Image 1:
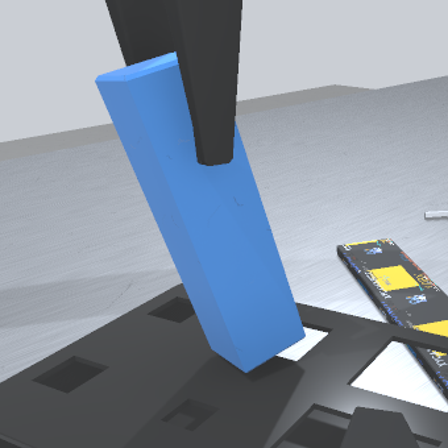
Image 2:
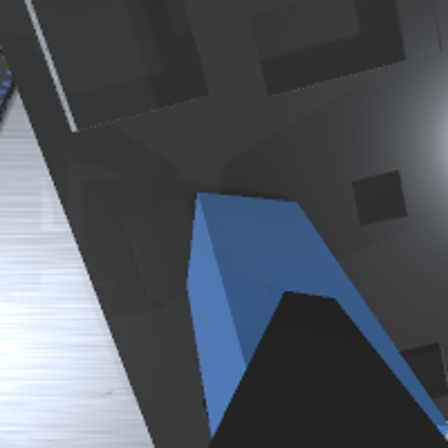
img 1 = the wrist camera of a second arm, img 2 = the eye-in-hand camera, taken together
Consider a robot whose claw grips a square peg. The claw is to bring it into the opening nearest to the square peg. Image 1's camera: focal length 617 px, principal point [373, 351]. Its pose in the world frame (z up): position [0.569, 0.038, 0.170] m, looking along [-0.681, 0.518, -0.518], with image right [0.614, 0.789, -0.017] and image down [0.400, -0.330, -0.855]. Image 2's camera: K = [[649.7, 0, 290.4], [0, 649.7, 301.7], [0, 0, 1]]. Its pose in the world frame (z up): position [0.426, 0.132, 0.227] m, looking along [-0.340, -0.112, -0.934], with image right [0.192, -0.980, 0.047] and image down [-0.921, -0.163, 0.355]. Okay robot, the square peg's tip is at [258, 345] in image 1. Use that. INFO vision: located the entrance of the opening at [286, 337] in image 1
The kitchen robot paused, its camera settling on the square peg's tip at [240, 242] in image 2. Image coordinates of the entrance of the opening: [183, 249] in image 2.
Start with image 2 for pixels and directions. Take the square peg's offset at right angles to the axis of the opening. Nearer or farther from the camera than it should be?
nearer

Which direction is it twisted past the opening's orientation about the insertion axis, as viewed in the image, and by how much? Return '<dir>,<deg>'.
clockwise,23

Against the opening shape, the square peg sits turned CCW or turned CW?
CW

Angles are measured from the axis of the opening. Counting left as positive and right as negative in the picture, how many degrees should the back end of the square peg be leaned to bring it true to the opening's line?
11°

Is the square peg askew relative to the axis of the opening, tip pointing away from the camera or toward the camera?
Toward

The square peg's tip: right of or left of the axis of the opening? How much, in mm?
Right, 15 mm

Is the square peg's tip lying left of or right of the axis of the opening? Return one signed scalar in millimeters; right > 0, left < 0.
+15
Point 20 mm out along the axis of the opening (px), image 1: [282, 293]
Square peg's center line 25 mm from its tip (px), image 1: [237, 289]
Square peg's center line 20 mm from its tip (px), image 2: [251, 271]
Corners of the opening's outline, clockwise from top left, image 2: [120, 215], [216, 190], [242, 282], [151, 304]
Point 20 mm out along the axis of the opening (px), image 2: [174, 270]
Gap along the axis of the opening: 5 mm
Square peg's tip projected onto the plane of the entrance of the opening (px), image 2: [241, 238]
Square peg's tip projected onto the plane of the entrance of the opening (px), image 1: [260, 356]

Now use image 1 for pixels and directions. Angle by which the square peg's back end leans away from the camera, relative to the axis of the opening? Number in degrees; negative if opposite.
-1
